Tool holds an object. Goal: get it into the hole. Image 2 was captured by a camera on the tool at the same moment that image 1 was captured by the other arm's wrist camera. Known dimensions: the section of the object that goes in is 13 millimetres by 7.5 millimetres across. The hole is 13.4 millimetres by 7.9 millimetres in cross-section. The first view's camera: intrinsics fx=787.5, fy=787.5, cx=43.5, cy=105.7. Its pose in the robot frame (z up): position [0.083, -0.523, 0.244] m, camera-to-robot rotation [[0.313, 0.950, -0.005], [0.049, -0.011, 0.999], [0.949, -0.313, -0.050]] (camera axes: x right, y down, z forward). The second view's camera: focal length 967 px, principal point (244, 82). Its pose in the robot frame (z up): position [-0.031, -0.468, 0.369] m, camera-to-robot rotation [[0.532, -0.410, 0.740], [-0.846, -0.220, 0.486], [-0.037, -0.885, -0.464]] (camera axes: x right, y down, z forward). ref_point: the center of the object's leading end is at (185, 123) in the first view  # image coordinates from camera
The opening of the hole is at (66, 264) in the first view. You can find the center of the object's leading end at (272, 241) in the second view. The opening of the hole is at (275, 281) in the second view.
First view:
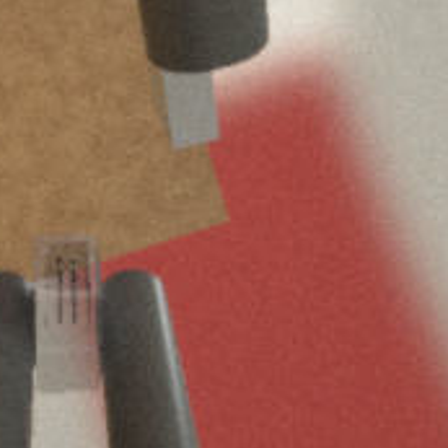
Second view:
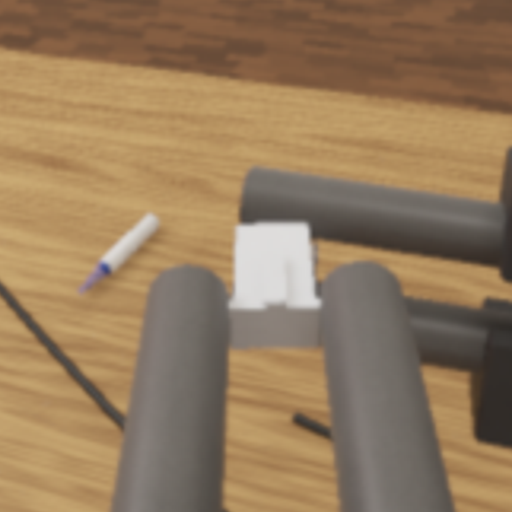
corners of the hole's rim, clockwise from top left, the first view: (44, 242), (86, 241), (90, 289), (45, 290)
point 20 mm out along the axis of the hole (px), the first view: (65, 172)
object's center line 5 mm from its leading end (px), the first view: (182, 98)
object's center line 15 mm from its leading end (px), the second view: (273, 288)
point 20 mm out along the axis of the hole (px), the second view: (271, 321)
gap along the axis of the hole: 28 mm
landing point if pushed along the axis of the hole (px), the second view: (276, 193)
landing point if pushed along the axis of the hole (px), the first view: (175, 257)
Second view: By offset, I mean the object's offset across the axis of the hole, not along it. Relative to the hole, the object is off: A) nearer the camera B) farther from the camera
A
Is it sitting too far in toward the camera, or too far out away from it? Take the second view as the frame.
Too far in toward the camera
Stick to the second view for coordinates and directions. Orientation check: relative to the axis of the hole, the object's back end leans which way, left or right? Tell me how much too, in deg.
3.8 deg right
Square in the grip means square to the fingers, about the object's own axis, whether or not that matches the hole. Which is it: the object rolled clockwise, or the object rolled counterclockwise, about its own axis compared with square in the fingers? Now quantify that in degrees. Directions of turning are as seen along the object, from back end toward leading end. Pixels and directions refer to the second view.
0.0 deg
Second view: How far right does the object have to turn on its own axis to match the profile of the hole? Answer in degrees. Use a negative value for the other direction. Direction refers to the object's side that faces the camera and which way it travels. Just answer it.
6.3
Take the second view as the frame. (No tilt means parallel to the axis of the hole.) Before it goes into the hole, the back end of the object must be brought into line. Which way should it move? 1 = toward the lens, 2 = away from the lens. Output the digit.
1
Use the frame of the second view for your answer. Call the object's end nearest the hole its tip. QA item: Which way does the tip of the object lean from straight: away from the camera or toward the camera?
The tip leans 10.9° toward the camera.
